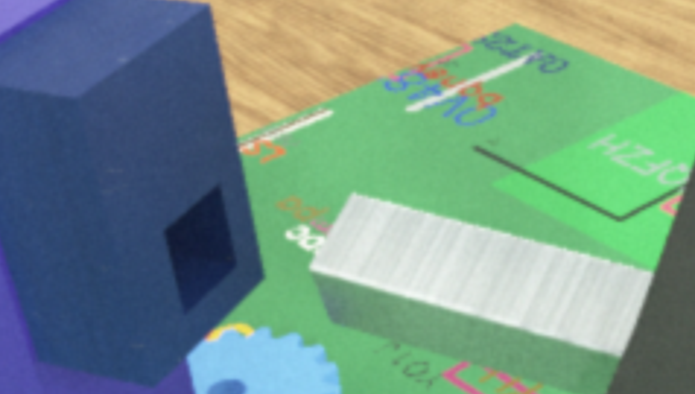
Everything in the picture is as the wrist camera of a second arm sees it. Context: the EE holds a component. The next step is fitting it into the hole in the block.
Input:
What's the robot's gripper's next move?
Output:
Swing the component's rear end 4.3° up in the image and 2.8° toward the camera, pivoting on its leading end. Twist it 20.4° clockwise, as seen from its rear end. Move the component 2.5 mm down in the image and 1.9 mm toward the camera. Then guide it straight in.

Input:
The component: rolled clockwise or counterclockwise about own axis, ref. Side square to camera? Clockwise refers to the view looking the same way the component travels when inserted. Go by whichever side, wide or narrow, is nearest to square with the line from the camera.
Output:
clockwise

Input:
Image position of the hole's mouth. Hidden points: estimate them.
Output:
(202, 249)

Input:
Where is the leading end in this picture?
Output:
(342, 259)

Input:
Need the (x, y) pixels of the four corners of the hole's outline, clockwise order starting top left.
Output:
(163, 230), (219, 182), (237, 265), (184, 316)

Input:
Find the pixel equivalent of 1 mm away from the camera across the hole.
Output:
3.7

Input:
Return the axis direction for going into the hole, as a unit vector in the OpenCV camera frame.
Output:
[-0.92, -0.20, 0.33]

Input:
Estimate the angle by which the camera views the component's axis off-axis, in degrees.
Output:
64.3

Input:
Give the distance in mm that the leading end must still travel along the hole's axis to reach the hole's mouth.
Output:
23.6 mm

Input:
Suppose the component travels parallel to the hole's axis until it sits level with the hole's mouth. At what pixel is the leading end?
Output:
(211, 234)

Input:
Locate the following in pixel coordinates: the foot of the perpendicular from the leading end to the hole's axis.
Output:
(334, 274)
